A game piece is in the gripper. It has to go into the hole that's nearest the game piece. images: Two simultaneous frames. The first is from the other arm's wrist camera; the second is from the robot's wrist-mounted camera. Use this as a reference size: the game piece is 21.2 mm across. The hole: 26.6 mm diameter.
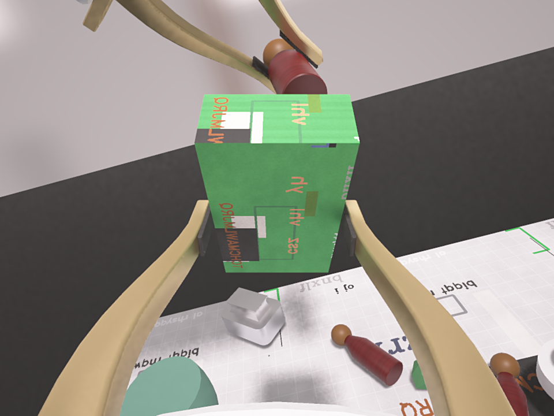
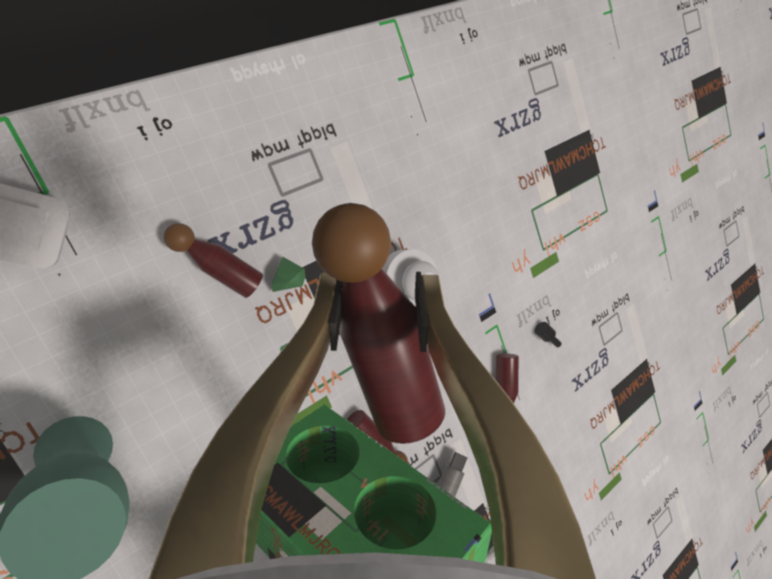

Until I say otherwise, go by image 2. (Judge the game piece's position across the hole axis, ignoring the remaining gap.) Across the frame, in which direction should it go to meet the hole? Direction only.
left

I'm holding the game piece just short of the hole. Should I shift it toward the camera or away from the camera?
I should shift it toward the camera.

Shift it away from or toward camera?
Toward

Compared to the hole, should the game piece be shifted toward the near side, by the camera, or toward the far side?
Toward the near side, 5.7 mm.

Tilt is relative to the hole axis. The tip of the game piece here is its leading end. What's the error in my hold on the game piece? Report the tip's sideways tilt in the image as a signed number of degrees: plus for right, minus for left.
17°

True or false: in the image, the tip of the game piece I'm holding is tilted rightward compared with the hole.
True

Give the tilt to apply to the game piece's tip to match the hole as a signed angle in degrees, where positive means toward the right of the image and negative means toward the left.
-17°
